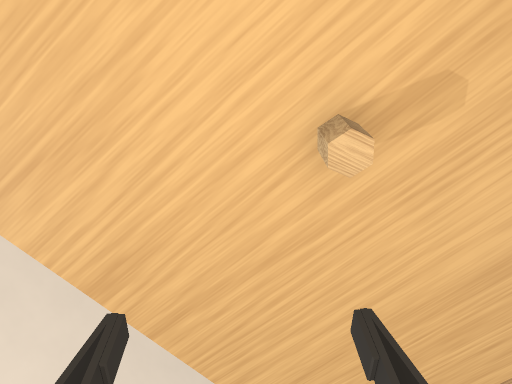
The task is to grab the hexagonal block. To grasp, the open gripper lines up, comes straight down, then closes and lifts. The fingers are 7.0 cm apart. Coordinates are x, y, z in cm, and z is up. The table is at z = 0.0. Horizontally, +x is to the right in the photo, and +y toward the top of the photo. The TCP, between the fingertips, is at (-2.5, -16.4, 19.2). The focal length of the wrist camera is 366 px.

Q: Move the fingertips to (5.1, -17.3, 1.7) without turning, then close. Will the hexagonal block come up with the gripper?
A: Yes

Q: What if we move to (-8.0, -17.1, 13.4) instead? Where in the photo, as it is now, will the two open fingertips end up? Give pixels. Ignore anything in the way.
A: (43, 242) and (198, 241)
